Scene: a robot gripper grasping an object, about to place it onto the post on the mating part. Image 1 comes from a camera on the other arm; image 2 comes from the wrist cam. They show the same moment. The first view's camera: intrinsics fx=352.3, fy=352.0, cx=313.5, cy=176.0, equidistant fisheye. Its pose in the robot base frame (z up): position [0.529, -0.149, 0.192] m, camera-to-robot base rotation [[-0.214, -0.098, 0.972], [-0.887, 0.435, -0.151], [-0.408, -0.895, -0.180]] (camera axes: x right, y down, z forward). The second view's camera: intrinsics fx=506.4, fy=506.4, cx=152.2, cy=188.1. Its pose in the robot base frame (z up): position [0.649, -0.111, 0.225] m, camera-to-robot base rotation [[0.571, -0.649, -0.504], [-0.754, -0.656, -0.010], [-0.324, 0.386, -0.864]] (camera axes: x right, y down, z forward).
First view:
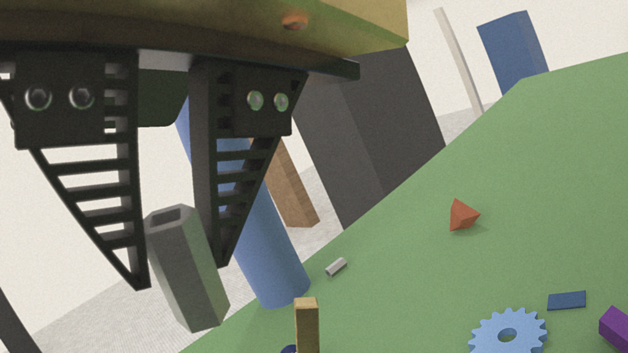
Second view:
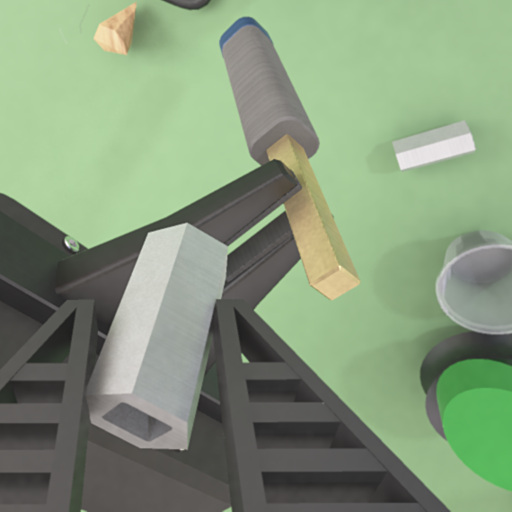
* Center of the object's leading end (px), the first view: [204, 314]
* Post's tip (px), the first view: [305, 301]
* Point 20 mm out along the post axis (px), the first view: [303, 230]
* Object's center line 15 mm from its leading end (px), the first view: [182, 264]
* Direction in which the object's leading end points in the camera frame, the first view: [0.16, 0.92, 0.34]
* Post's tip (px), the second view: [335, 285]
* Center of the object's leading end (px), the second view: [187, 253]
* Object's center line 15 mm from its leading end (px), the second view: [162, 336]
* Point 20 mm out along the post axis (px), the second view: [377, 396]
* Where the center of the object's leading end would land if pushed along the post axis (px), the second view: [187, 245]
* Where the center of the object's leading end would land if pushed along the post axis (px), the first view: [205, 321]
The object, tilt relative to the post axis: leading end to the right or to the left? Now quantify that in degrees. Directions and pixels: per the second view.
16.4° right
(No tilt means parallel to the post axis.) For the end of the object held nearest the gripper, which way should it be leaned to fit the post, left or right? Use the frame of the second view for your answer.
right
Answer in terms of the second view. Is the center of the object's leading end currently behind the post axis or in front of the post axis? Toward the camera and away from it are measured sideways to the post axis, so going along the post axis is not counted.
In front
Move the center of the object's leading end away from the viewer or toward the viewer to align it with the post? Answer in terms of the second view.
Away
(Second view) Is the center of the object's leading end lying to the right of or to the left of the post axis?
Left
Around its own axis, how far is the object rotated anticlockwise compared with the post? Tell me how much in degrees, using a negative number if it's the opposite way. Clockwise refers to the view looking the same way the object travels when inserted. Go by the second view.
14.3
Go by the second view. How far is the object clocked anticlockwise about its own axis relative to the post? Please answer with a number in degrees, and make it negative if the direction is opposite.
14.3
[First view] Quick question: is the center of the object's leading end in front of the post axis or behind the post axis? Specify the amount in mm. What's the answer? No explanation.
7.4 mm in front
